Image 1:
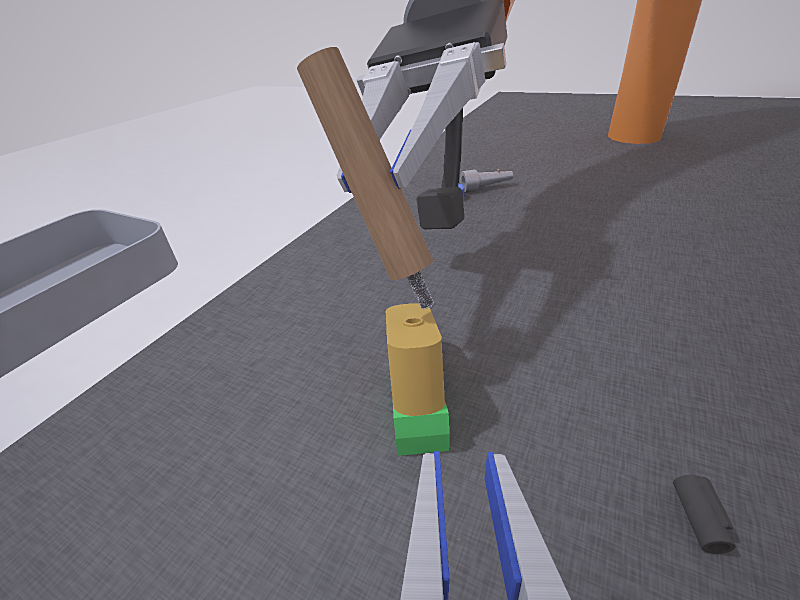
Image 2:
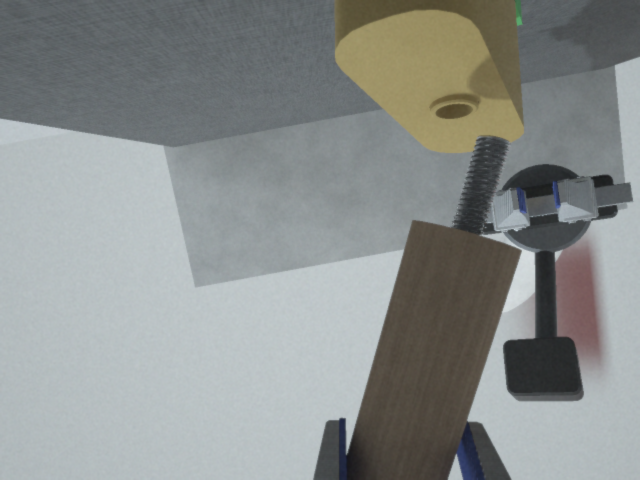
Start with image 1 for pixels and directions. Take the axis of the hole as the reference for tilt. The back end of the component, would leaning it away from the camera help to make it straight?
Yes
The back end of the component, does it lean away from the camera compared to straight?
No
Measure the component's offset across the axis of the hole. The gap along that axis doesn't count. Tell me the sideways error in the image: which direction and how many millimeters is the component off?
Right, 8.5 mm
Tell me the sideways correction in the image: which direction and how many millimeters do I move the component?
Left, 8.5 mm
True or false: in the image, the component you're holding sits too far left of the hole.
False
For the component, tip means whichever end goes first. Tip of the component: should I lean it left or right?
Left.
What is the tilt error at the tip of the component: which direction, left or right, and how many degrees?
Right, 19°
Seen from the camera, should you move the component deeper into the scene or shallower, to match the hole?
Deeper
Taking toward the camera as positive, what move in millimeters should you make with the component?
-0.9 mm
